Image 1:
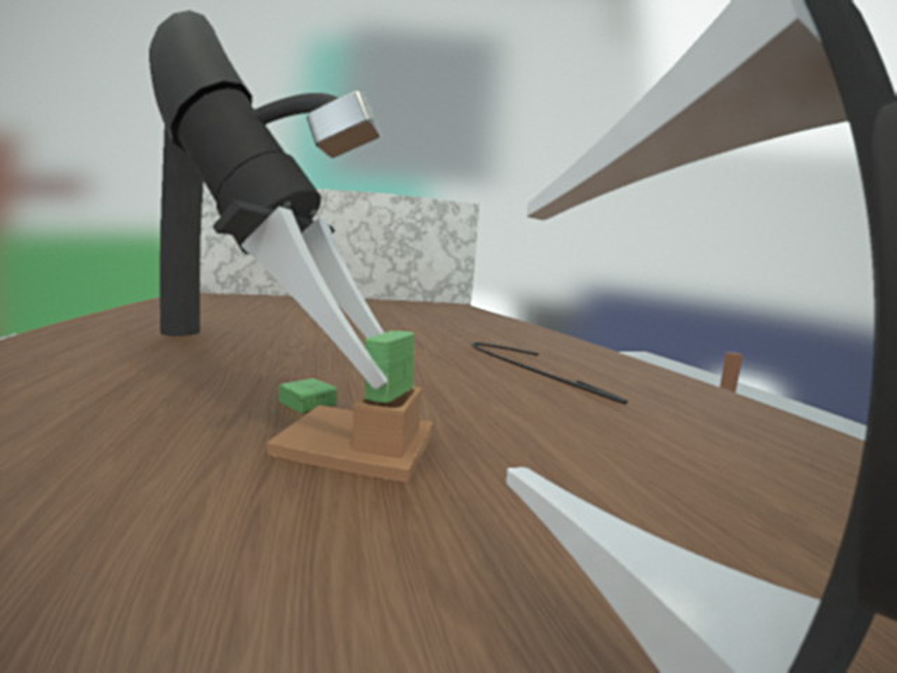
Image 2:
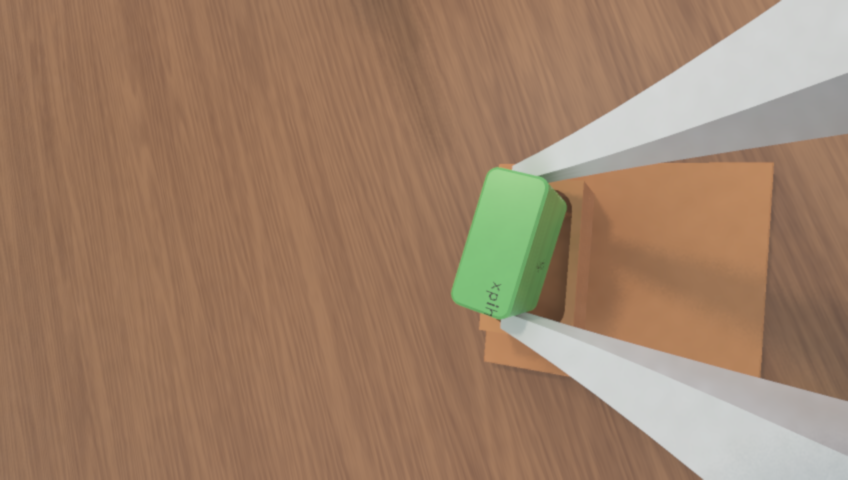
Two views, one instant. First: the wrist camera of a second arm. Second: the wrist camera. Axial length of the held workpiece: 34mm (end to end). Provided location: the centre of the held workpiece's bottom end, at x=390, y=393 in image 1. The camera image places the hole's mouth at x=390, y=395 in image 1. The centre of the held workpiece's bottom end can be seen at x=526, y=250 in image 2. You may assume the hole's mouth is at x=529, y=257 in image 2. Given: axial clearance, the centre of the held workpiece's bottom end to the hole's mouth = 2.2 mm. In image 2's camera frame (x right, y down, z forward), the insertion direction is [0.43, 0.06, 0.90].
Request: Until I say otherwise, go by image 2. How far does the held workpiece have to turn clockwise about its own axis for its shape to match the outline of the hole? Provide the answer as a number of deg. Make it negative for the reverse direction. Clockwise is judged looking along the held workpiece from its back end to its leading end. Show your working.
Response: Across its leading end, its midline runs from x=510, y=302 to x=543, y=196
Matched to the hole, that would run from x=522, y=305 to x=531, y=195
So it's rolled about 12° clockwise
So: -12
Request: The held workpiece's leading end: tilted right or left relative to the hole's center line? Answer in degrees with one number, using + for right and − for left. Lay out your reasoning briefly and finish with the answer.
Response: Leading end at x=526, y=250
30 mm back along its center line: x=501, y=243
If it were straight, that would be at x=497, y=245
The difference has a component of 4.6 px right
At about 3.98 px/mm, that's 4.6 / 3.98 = 1.2 mm
Its back end leans asin(1.2 / 30) = 2° that way, so its leading end points left
So: -2
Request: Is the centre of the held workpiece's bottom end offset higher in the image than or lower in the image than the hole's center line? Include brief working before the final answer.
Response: Leading end at x=526, y=250, hole at x=529, y=257
Gap along the axis ≈ 2.2 mm
Pushed straight in, it lands at x=528, y=250
Its miss has a component of 7.5 px up in the image
Scale that way ≈ 3.29 px/mm
Offset = 7.5 / 3.29 = 2.3 mm
So: Higher
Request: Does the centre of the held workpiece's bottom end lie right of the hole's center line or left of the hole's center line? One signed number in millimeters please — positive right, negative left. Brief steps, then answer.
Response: Leading end at x=526, y=250, hole at x=529, y=257
Gap along the axis ≈ 2.2 mm
Pushed straight in, it lands at x=528, y=250
Its miss has a component of 1.0 px left
Scale that way ≈ 3.28 px/mm
Offset = 1.0 / 3.28 = 0.3 mm
So: -0.3
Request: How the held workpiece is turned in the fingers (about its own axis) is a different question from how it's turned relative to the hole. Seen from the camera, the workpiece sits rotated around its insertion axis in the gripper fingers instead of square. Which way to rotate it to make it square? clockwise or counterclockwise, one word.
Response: counterclockwise
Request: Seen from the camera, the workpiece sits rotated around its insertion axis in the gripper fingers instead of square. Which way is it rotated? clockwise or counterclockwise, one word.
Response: clockwise
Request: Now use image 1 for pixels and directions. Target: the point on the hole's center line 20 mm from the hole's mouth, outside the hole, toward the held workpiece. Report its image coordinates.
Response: x=391, y=362
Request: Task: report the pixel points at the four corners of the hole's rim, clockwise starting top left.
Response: x=359, y=403, x=381, y=384, x=416, y=388, x=400, y=409
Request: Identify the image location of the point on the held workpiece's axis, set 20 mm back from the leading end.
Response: x=390, y=359
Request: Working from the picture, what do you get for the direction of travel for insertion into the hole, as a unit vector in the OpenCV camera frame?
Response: [-0.08, 0.98, 0.16]
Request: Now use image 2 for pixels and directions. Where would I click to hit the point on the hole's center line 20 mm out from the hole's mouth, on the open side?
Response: x=511, y=256
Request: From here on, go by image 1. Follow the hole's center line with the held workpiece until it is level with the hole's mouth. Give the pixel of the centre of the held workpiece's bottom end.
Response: x=389, y=396
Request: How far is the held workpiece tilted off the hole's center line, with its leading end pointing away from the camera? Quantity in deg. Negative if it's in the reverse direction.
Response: 0
